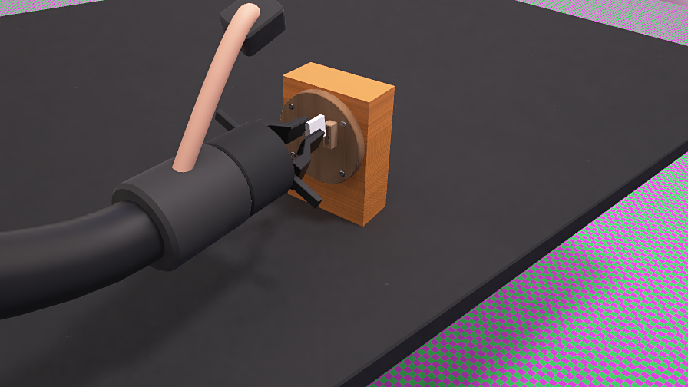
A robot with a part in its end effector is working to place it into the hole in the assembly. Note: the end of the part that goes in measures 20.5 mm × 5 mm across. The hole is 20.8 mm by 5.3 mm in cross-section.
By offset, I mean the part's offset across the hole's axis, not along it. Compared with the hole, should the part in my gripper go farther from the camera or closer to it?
It should go farther from the camera.

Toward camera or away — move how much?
10.2 mm away from the camera.

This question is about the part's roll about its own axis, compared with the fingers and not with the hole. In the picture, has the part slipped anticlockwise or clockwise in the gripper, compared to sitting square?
anticlockwise

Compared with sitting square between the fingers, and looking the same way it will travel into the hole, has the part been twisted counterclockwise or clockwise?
counterclockwise

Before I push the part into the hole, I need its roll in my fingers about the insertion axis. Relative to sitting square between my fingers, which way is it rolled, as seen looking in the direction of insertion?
Counterclockwise

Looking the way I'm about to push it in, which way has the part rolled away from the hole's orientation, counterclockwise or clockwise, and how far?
Counterclockwise, 6°.

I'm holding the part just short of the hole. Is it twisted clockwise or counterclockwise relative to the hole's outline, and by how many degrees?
Counterclockwise, 6 degrees.

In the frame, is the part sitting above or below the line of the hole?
Above

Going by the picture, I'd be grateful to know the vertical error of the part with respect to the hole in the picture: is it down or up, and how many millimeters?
Up, 11.3 mm

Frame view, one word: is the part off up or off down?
up
